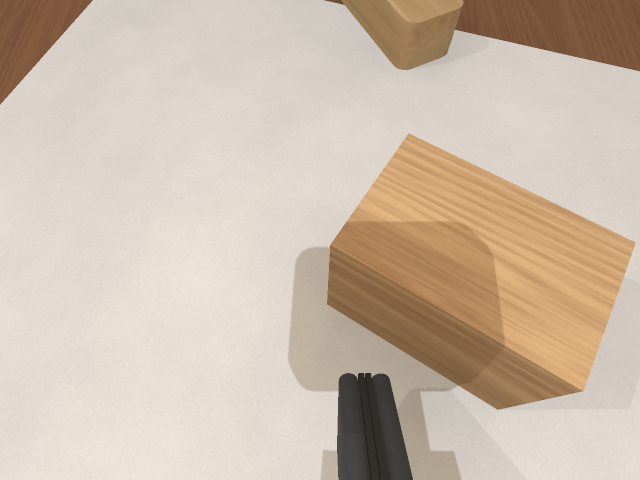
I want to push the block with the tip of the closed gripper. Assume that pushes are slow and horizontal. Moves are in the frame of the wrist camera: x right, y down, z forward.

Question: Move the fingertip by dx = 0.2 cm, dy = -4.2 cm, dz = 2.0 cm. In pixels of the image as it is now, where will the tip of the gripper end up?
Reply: (363, 235)

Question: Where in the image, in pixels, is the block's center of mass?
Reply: (455, 278)

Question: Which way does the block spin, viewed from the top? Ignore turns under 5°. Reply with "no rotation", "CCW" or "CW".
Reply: CW

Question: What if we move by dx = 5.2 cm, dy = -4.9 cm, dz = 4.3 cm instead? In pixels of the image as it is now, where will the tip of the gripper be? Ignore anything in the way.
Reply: (505, 212)

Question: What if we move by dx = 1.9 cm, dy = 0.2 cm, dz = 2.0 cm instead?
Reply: (424, 391)

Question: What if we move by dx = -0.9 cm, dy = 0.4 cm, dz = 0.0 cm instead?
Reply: (322, 430)
